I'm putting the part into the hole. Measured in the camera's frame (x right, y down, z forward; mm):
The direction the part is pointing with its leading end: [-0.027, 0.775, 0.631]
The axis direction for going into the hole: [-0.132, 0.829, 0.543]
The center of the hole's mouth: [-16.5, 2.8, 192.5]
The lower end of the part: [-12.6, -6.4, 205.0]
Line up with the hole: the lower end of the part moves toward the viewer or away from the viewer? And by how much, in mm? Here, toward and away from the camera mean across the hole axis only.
15.5 mm toward
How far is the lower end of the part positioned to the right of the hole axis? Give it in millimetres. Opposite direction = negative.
3.7
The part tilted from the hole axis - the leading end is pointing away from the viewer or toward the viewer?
away
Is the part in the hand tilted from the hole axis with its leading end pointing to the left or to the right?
right
